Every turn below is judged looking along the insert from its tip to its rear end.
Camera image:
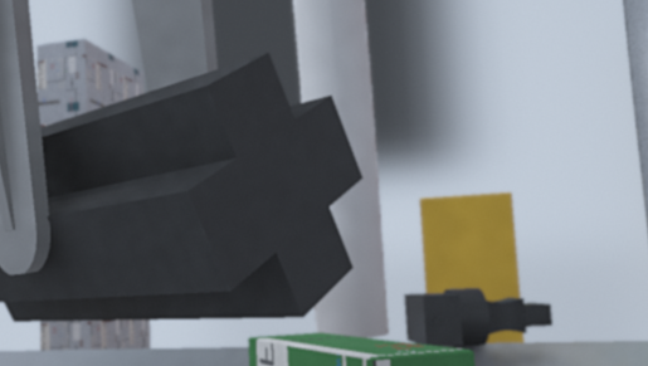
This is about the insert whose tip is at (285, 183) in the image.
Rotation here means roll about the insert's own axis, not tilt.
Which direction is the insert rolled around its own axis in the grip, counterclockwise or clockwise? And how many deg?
21 deg counterclockwise
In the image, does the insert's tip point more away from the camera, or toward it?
toward
